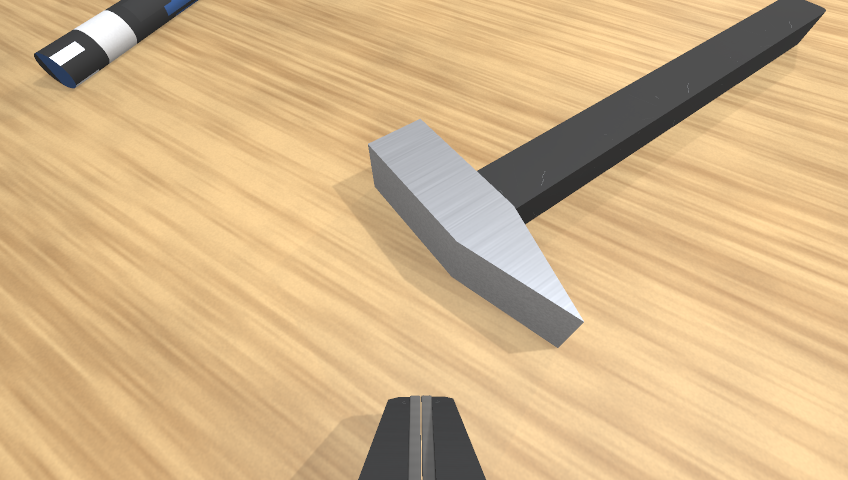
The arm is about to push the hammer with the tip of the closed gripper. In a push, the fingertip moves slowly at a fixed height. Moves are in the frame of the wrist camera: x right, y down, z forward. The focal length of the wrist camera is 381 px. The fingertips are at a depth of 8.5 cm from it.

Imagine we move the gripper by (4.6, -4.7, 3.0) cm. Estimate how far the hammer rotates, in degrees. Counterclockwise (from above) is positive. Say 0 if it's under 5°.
40

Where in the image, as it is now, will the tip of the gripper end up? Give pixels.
(573, 208)

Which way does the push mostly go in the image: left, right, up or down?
up

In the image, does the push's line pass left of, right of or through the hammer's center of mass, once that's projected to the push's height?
Right of it

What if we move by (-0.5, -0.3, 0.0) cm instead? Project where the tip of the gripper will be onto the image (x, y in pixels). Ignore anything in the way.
(398, 392)
